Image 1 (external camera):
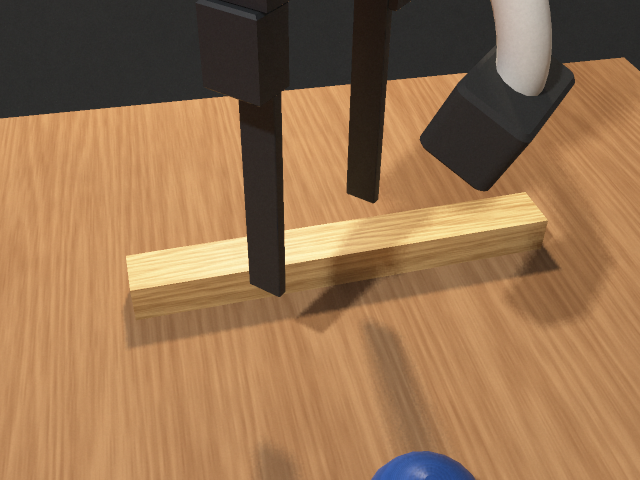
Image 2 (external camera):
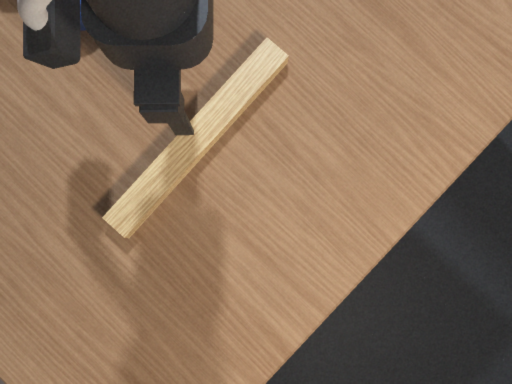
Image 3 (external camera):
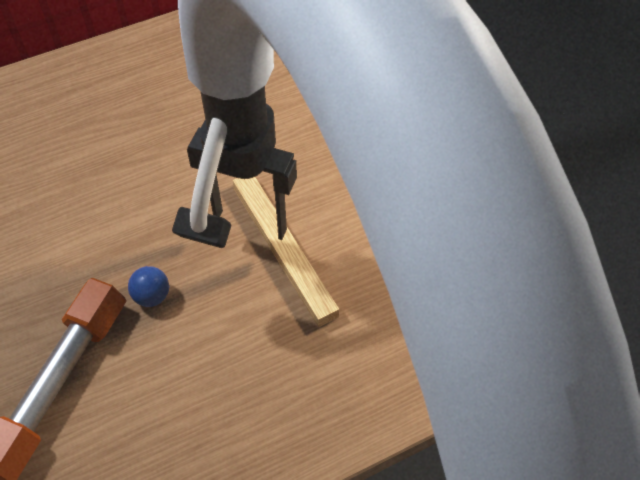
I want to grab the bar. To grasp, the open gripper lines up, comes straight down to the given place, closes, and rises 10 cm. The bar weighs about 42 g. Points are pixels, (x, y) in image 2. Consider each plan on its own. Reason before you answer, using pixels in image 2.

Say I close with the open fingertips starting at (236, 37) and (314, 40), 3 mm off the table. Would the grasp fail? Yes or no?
Way in: clear.
The fingers overlap it by 13 mm from their tips.
They only catch its edge, so the first finger pushes it aside.
Answer: Yes

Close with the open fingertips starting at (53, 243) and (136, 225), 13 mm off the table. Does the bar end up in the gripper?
Way in: a finger hits the bar at (139, 221).
Answer: No.

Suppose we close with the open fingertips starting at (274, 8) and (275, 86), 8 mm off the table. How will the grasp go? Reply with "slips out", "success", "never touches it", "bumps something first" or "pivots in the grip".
Way in: clear.
The fingers overlap it by 9 mm from their tips.
They meet a corner or a slope.
That's too steep for friction to hold.
Answer: slips out
